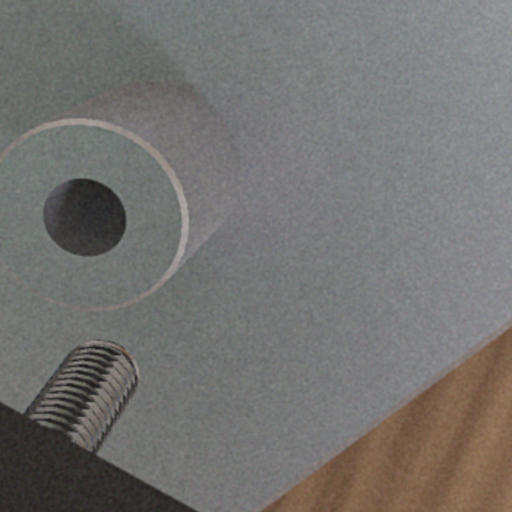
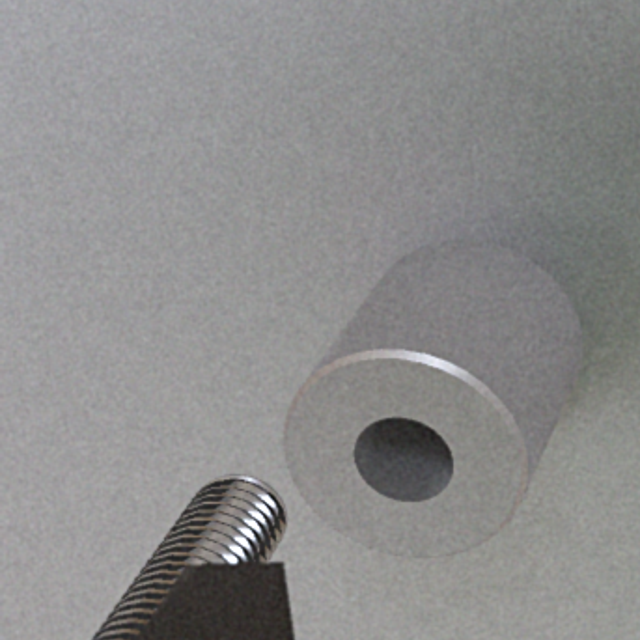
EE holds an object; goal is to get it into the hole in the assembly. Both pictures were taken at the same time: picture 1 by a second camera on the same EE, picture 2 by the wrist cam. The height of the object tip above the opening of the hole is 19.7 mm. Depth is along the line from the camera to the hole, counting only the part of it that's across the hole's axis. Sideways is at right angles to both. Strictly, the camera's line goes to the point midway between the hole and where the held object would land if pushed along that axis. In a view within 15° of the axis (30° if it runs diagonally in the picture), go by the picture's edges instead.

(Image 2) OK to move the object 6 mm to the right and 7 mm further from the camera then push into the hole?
No. Tilt the object's rear end 6.4° further from the camera, pivoting on its tip. Then make that move, and slide it straight in.
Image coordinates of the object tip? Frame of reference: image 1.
(103, 371)
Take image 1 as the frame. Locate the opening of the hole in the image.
(84, 217)
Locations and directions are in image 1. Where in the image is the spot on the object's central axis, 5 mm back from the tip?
(75, 411)
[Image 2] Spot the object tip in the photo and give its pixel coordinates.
(241, 513)
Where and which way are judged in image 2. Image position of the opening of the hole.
(403, 460)
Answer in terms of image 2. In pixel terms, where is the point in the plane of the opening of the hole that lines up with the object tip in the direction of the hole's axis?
(369, 332)
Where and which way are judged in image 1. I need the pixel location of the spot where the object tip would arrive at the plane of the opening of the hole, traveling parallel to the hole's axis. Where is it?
(193, 274)
